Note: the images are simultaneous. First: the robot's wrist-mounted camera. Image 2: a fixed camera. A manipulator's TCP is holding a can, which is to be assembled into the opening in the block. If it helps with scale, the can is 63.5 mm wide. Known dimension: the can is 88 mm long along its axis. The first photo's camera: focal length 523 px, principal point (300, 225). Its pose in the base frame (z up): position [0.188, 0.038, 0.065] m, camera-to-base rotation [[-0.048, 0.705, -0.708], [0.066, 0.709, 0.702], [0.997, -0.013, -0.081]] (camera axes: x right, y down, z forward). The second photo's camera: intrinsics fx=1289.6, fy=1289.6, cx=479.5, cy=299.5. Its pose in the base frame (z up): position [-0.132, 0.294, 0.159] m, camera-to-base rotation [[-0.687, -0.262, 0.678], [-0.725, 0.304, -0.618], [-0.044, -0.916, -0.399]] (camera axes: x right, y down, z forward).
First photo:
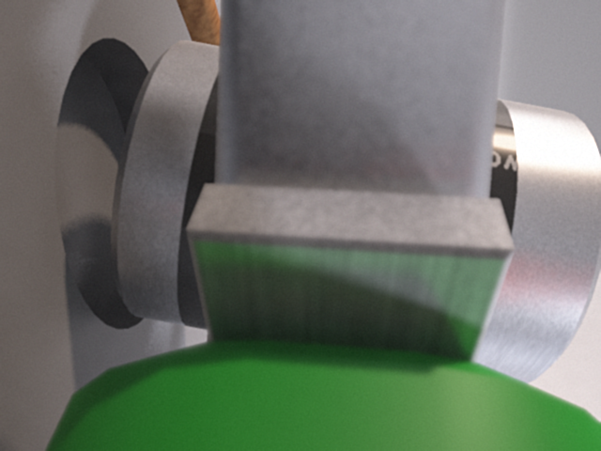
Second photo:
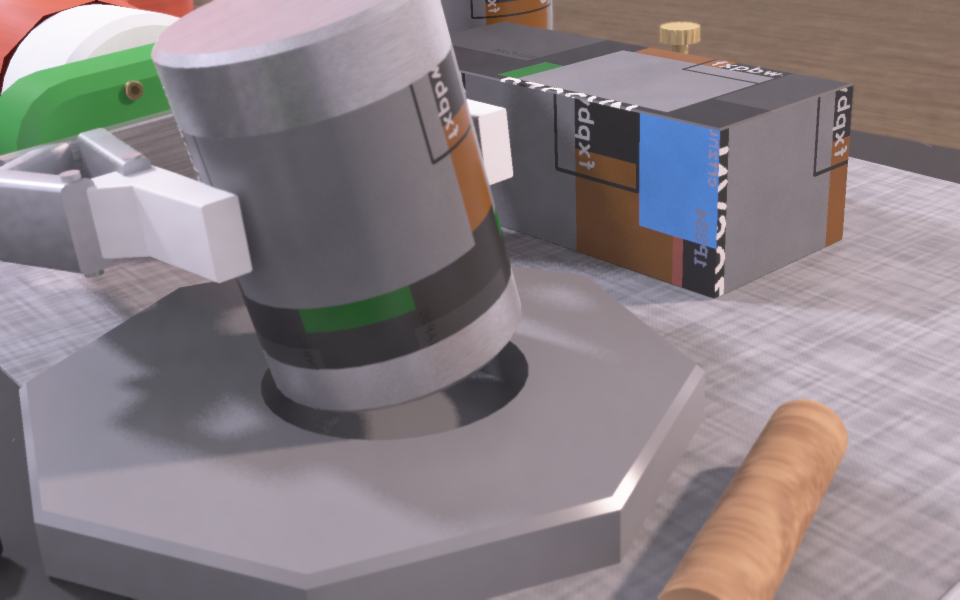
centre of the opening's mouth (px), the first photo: (131, 186)
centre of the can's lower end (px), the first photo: (162, 179)
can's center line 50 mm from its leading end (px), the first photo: (372, 219)
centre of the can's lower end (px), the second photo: (398, 342)
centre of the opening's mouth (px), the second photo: (395, 373)
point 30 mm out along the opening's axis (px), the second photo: (386, 261)
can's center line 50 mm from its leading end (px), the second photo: (339, 159)
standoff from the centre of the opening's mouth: 8 mm
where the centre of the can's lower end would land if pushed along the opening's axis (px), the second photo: (400, 371)
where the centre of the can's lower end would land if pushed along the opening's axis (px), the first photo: (129, 180)
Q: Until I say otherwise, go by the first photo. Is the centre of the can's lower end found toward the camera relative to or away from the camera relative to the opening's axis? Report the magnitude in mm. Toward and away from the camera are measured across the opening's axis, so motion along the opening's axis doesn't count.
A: toward, 1 mm
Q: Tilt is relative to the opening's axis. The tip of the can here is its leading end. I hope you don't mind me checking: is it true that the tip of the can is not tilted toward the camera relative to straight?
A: No
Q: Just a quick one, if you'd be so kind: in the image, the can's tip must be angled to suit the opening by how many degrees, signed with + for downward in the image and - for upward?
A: +11.7°
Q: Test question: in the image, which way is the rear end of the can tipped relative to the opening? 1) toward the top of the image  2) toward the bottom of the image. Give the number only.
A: 2
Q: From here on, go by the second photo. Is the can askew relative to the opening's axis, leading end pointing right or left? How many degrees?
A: right, 11.8°
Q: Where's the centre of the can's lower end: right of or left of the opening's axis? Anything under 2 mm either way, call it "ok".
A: ok
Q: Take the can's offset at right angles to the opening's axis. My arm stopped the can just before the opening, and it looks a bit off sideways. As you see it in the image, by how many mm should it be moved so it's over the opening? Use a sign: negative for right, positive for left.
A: +1 mm
